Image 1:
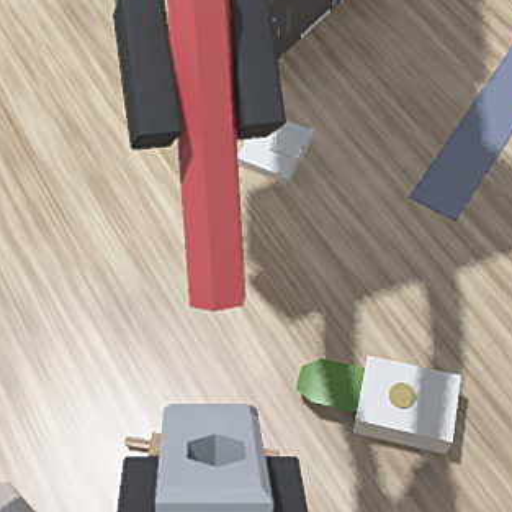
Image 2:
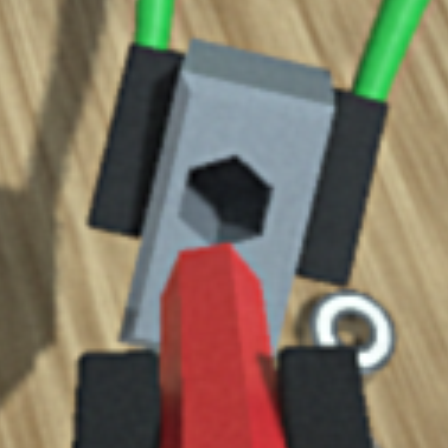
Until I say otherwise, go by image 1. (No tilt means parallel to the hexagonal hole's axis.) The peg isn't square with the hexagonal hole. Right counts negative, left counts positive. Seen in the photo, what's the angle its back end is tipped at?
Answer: 4°

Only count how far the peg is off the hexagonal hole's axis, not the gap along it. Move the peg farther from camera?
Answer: No

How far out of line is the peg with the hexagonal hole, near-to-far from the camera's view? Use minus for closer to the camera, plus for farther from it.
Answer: +2 mm
